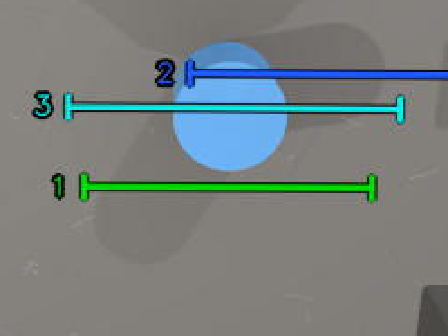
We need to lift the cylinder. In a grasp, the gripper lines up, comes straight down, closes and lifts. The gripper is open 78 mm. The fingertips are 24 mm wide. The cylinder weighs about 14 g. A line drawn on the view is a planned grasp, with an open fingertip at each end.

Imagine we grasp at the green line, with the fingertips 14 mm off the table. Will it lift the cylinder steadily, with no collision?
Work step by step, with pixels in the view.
Open fingertips: [84, 186] and [371, 188]
Way in: clear.
The fingers overlap it by 10 mm from their tips.
They meet a corner or a slope.
That's too steep for friction to hold.
Answer: No
